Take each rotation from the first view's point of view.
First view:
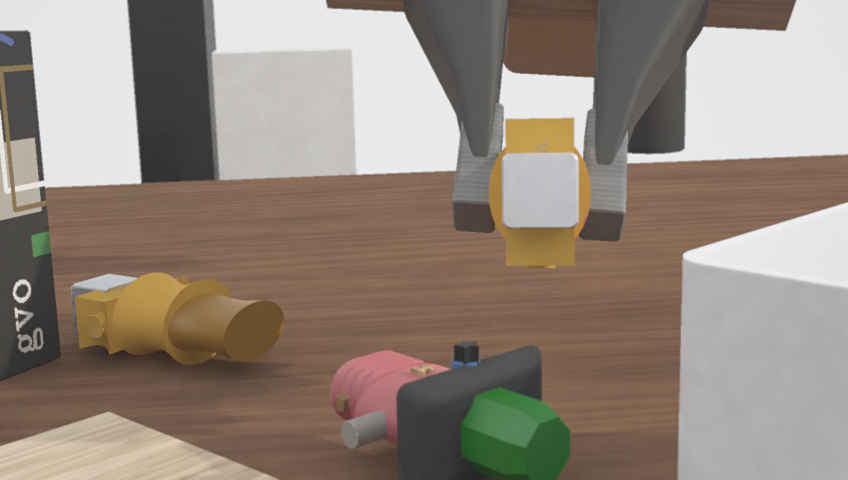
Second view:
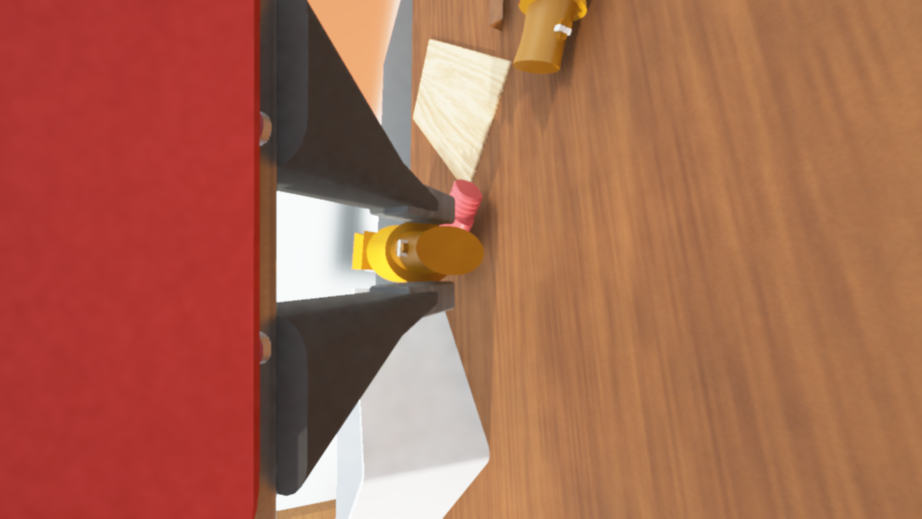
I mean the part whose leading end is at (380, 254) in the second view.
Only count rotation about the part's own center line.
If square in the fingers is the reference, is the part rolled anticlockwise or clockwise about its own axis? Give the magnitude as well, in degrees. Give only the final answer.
anticlockwise, 4 deg

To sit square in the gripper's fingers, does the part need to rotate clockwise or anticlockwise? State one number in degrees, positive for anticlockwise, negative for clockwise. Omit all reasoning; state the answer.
-4
